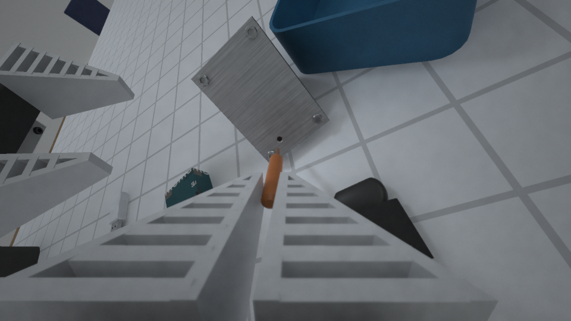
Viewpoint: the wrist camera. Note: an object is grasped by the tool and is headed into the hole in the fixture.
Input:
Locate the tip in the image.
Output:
[278, 147]
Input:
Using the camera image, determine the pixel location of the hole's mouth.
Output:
[279, 139]
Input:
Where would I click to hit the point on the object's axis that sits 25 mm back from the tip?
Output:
[275, 164]
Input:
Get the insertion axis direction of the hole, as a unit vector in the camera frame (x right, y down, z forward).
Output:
[0.00, -0.40, 0.92]
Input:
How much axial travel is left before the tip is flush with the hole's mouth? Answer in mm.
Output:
7 mm
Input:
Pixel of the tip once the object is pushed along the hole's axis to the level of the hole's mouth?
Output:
[278, 144]
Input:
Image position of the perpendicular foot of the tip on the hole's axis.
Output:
[278, 142]
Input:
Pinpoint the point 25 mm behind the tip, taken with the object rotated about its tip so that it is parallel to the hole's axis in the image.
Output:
[275, 164]
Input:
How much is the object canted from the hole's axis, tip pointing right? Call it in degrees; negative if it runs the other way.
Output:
-1
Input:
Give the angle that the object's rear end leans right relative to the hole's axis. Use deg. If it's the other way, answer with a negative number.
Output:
1
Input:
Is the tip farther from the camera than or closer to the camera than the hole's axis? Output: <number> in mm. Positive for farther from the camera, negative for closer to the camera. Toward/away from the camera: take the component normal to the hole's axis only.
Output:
4
